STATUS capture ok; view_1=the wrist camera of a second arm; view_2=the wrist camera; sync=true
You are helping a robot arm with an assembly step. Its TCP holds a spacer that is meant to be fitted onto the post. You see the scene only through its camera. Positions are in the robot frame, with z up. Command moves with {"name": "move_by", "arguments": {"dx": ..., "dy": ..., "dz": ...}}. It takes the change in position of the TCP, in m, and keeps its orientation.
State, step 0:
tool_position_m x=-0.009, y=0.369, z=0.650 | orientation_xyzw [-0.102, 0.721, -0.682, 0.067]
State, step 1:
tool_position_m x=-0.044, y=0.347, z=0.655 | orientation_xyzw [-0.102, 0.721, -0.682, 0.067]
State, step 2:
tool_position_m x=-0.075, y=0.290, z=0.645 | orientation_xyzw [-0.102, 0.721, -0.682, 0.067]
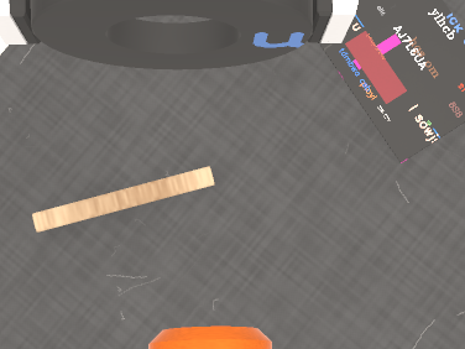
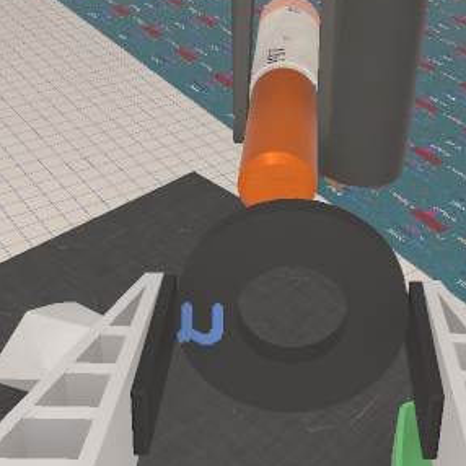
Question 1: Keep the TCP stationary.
{"name": "move_by", "arguments": {"dx": 0.000, "dy": 0.000, "dz": 0.000}}
